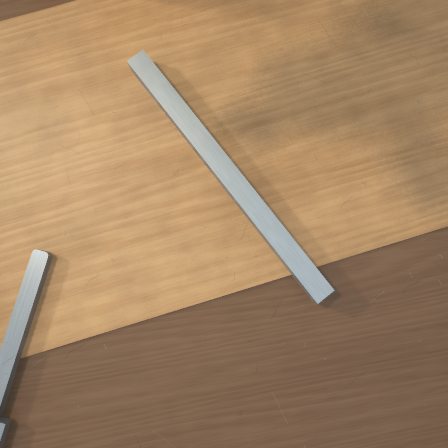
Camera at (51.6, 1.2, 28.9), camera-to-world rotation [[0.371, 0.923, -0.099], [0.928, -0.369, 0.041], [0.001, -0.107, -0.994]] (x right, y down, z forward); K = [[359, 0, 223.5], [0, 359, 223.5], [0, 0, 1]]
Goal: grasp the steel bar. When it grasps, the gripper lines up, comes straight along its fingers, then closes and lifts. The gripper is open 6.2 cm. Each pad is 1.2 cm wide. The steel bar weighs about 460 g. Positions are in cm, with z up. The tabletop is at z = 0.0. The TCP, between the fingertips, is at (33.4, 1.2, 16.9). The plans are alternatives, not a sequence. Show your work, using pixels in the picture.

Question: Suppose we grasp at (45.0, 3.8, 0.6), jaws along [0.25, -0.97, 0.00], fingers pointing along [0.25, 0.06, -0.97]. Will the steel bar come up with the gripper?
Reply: Open fingertips: (191, 195) and (254, 150)
Their height above the table: 0.6 cm
Way in: clear.
The fingers overlap it by 1.1 cm from their tips.
Width at the pads: 1.6 cm
Once gripped, the pads press on it head-on.
Weight: about 460 g
Center of mass: (226, 174)
The pads can hold that.
Answer: Yes.

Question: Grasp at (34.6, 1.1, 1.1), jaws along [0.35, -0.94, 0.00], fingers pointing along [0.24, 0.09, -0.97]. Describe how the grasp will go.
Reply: Open fingertips: (116, 92) and (174, 43)
Their height above the table: 1.1 cm
Way in: clear.
The fingers overlap it by 0.6 cm from their tips.
Width at the pads: 1.6 cm
Once gripped, the pads press on it about 5° from head-on.
Weight: about 460 g
Center of mass: (226, 174)
That's more twist than the pads can resist.
Answer: It swings in the fingers, since they grip too far from its center of mass.
